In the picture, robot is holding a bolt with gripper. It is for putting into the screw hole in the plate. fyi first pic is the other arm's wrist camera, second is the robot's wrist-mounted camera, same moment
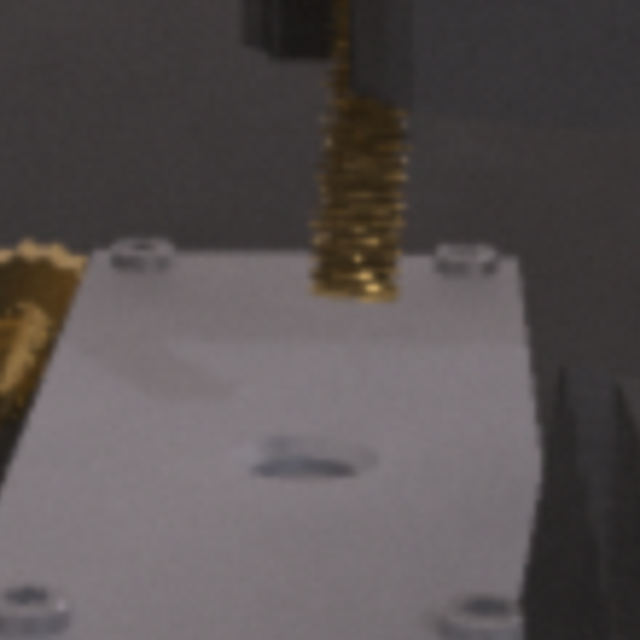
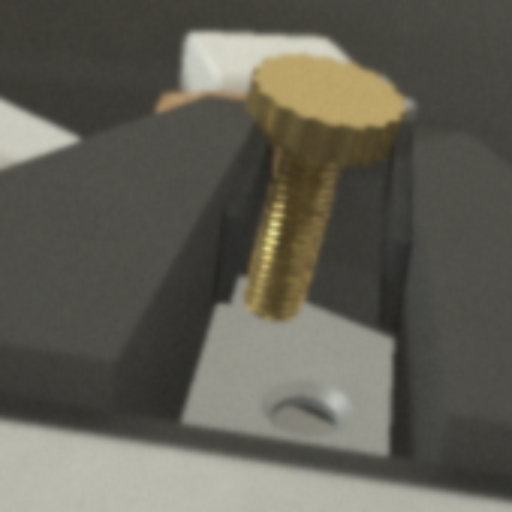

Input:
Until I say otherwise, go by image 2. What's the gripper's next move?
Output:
Tilt the bolt's back end 6 deg to the left and 7 deg away from the viewer, pivoting on its leading end. Move the bolt 6.6 mm to the right and 1.2 mm away from the viewer. Then slide it straight in.
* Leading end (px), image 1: (353, 296)
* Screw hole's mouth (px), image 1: (303, 457)
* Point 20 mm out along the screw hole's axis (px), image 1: (305, 225)
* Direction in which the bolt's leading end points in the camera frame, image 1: [-0.07, 1.00, 0.02]
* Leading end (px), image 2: (271, 304)
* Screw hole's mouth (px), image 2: (306, 407)
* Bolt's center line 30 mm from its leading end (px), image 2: (324, 106)
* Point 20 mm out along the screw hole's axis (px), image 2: (326, 275)
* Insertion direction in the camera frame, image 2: [-0.14, 0.96, 0.24]
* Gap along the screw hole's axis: 15.3 mm
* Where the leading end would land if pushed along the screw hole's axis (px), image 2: (257, 405)
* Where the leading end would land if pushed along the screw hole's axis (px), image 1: (352, 477)
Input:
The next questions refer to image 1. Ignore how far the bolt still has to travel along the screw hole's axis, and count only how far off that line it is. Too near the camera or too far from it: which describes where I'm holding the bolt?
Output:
Too near the camera.
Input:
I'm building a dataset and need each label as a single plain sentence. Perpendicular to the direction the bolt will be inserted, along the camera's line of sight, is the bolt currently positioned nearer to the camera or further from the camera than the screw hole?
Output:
It is positioned nearer to the camera.
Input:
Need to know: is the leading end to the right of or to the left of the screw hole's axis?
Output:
Right
